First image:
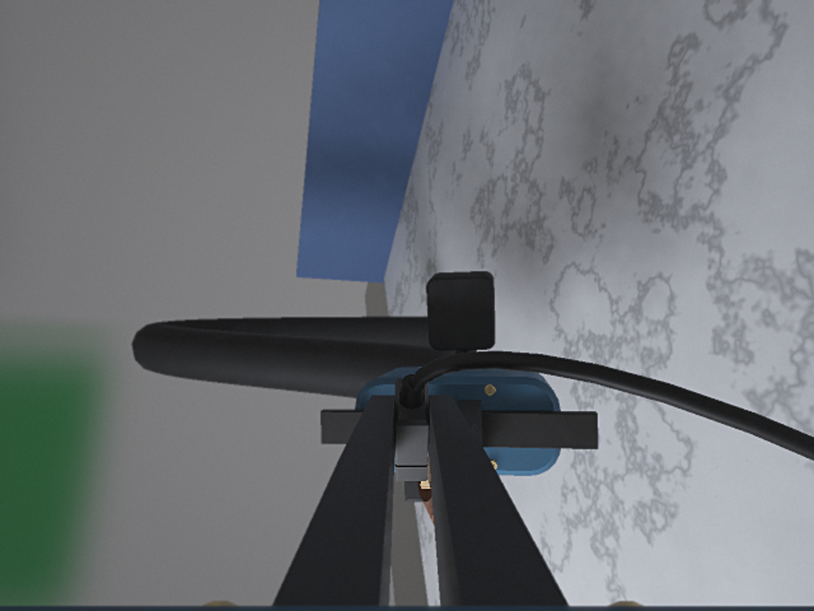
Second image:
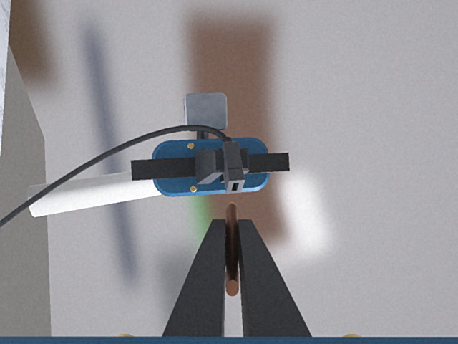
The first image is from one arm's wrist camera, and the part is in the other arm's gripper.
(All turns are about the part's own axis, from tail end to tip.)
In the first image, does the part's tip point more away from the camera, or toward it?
toward
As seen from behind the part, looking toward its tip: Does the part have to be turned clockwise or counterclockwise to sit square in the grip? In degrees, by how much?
0.0°
